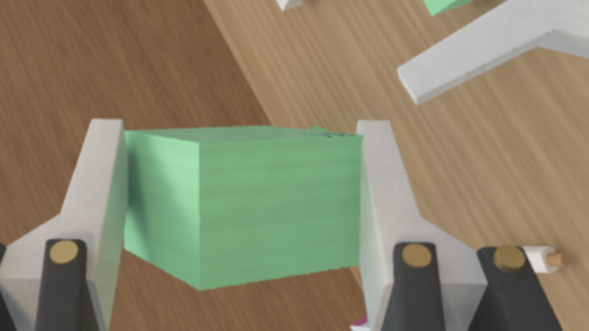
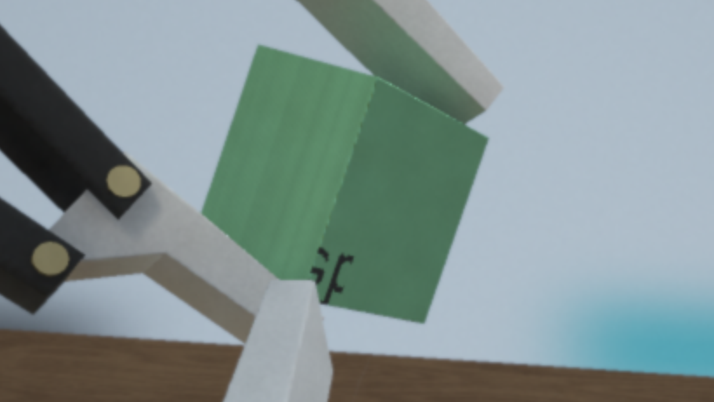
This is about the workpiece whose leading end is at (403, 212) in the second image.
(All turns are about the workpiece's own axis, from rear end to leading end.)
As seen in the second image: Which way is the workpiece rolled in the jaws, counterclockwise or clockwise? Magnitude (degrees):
counterclockwise, 30°
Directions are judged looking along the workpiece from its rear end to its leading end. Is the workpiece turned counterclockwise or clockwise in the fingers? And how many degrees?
clockwise, 30°
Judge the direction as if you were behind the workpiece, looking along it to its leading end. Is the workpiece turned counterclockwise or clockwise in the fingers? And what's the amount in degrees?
clockwise, 30°
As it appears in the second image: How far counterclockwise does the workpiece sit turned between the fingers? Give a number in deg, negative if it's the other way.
30
